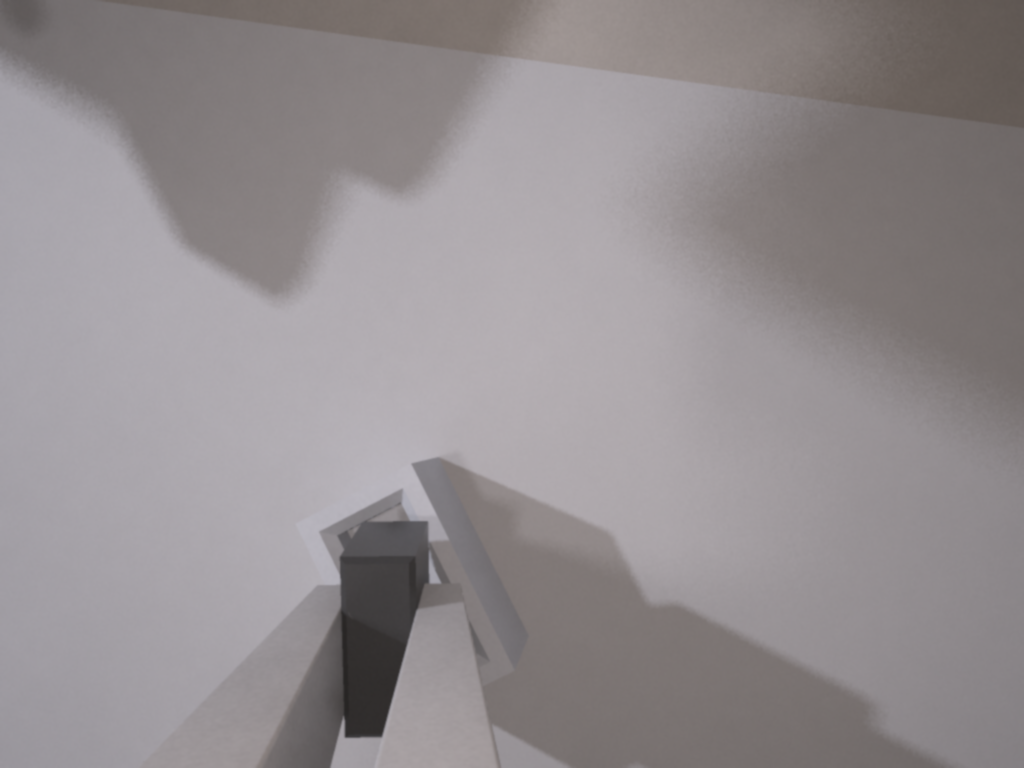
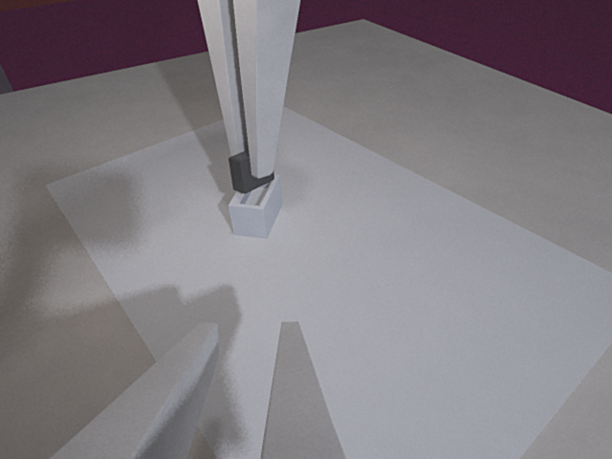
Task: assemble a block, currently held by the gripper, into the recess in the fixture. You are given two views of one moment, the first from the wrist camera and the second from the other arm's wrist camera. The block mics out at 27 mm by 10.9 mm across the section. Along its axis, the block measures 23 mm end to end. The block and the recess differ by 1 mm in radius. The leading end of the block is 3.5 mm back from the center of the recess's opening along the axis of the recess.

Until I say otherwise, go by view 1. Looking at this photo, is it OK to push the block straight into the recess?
Not yet. Tilt the block's back end 6.9° to the left and 6.9° toward the top of the picture, pivoting on its leading end. Roll it 27.2° anticlockwise, as seen from its back end. Then push it straight in.
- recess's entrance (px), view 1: [403, 595]
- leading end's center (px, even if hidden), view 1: [397, 598]
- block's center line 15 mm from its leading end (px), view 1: [386, 630]
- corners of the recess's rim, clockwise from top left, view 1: [333, 536], [398, 503], [474, 656], [408, 689]
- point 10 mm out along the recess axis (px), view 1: [388, 608]
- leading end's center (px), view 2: [254, 185]
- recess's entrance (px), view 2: [255, 189]
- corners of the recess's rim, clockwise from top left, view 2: [252, 176], [270, 178], [257, 203], [238, 201]
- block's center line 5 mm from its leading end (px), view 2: [253, 178]
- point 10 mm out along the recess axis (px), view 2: [253, 176]
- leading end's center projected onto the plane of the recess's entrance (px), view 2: [255, 189]
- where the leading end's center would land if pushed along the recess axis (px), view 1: [402, 594]
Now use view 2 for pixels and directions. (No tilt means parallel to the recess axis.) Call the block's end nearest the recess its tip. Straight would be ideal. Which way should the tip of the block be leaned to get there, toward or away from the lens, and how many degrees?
Away from the lens, 9.7°
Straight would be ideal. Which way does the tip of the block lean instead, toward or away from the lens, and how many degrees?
Toward the lens, 9.7°
